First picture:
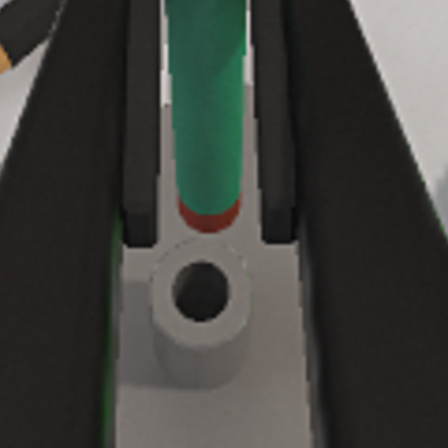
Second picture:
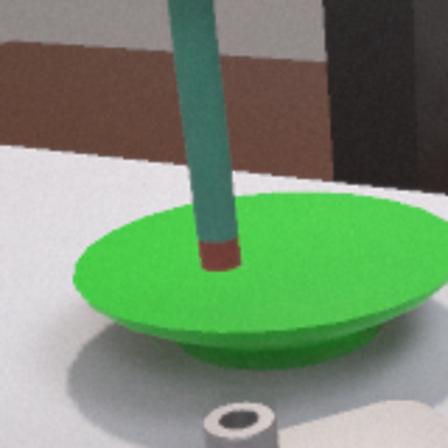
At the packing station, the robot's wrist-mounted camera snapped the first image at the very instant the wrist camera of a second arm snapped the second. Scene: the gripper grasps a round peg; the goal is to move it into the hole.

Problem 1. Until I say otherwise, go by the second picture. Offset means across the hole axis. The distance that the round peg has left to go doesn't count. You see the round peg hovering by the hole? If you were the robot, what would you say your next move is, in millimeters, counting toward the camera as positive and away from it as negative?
+1.2 mm

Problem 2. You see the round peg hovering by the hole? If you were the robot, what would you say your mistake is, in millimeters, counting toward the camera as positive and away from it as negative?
-1.2 mm

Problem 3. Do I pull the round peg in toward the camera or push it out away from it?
Pull it in toward the camera, 1.2 mm.
